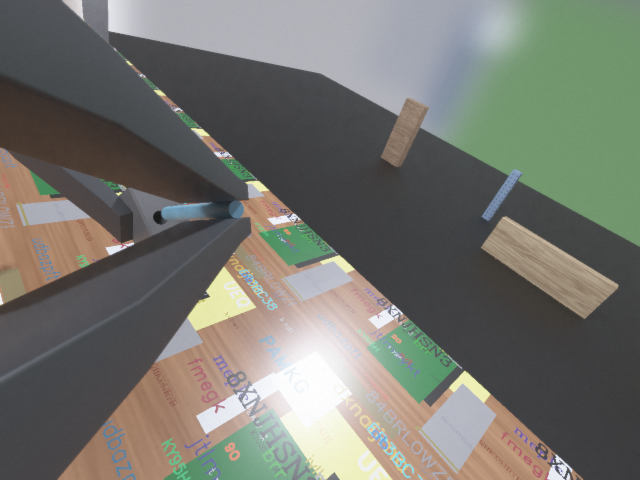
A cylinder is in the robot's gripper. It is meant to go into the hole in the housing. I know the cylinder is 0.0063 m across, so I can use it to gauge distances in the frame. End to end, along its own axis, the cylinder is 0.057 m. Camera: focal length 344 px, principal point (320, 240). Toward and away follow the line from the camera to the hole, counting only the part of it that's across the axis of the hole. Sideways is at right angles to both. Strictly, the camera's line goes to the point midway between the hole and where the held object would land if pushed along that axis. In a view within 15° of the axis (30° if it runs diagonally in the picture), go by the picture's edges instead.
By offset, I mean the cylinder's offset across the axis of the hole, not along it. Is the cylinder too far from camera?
No
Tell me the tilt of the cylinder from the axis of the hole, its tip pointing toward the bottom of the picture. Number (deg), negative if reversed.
-9
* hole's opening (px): (160, 217)
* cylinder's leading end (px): (168, 213)
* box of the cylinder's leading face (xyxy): [161, 206, 174, 220]
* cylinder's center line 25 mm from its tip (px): (193, 211)
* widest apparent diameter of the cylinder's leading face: 14 px
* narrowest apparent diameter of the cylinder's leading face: 13 px
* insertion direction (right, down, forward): [-0.71, 0.14, 0.69]
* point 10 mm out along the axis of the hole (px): (168, 213)
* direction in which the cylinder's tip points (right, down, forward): [-0.73, -0.03, 0.69]
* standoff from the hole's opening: 12 mm
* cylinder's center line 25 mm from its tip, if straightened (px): (192, 202)
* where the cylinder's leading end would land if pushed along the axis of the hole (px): (158, 217)
